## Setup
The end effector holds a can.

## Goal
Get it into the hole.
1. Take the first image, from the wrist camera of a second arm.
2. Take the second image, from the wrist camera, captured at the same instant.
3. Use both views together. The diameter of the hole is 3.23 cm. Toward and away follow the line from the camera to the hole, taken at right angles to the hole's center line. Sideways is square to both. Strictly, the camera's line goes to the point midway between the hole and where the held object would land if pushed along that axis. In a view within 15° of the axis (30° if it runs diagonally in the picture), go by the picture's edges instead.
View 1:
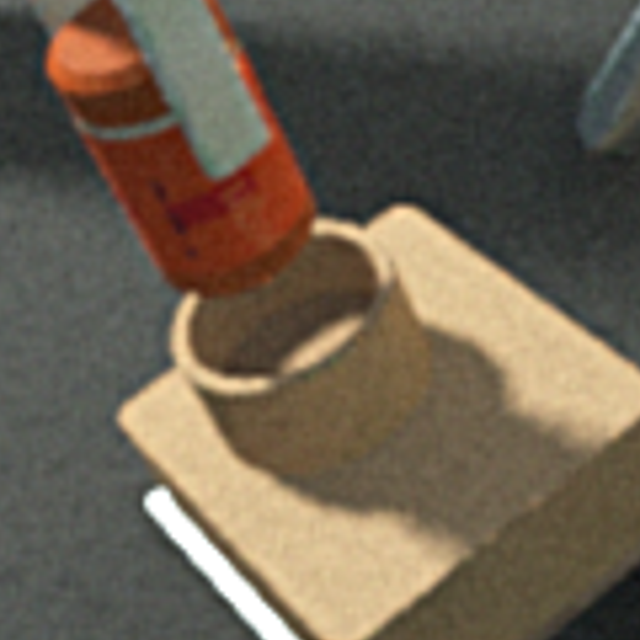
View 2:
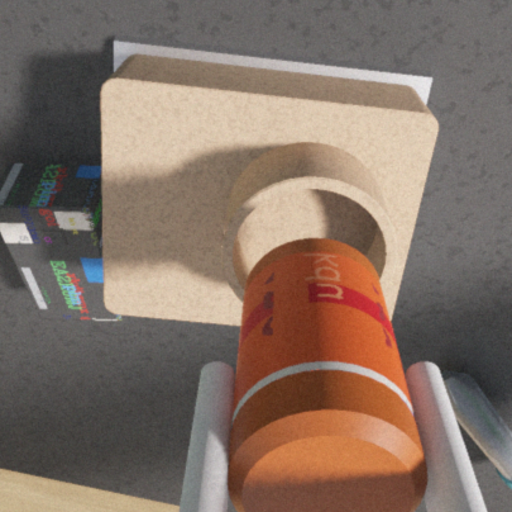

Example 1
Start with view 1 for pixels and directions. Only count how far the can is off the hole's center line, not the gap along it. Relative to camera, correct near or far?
Far

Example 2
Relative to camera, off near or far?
Near

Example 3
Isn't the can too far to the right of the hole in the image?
No

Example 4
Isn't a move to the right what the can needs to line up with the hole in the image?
Yes

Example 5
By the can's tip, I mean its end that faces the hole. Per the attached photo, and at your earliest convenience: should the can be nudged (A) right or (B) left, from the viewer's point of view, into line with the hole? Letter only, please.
A
